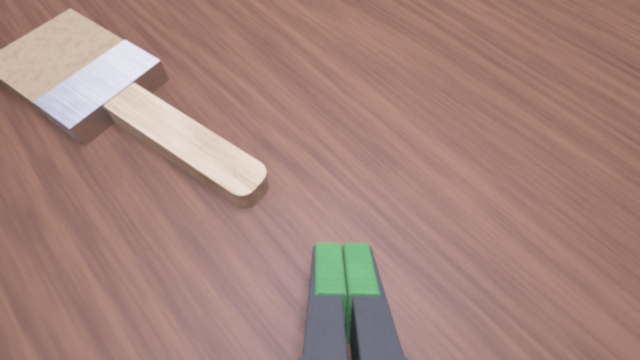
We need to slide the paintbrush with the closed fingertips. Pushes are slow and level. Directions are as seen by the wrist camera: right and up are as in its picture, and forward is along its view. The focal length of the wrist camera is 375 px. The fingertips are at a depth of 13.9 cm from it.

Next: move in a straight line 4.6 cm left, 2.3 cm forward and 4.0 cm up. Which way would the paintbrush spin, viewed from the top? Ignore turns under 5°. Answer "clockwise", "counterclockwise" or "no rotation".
no rotation

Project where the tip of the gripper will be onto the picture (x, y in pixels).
(231, 160)

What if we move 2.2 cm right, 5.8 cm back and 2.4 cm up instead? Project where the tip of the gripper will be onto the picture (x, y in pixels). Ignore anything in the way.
(458, 216)

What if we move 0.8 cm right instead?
(361, 266)

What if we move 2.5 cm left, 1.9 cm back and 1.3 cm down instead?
(265, 320)
